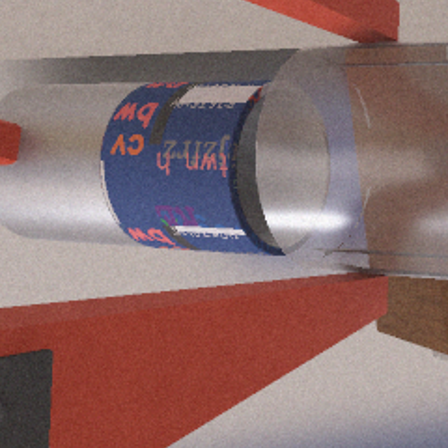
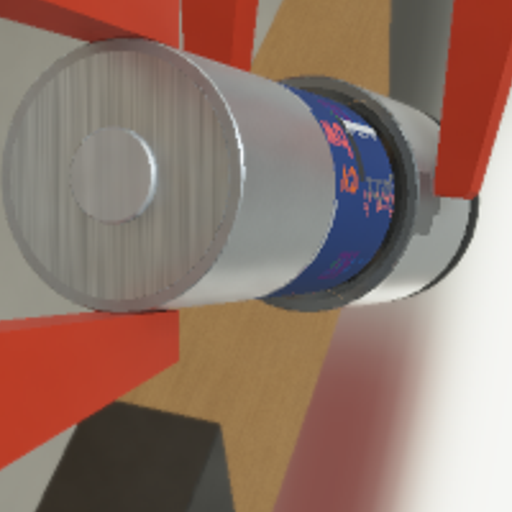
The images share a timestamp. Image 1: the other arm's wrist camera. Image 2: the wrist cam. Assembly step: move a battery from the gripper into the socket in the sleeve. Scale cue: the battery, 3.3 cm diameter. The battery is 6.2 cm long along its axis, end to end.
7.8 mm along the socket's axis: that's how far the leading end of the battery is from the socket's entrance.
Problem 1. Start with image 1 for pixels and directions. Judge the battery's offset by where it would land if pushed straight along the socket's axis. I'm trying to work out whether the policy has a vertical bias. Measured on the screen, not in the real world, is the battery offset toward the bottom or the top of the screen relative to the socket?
Bottom
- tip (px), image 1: [285, 168]
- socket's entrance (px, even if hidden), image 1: [321, 157]
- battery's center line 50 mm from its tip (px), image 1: [82, 163]
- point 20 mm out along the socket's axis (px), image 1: [232, 156]
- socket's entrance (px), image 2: [304, 194]
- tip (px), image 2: [299, 194]
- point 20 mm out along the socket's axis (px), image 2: [259, 189]
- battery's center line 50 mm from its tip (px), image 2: [159, 180]
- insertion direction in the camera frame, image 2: [0.35, -0.03, 0.94]
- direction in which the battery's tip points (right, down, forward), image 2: [0.35, -0.03, 0.94]
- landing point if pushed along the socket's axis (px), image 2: [316, 196]
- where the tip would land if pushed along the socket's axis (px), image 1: [321, 169]
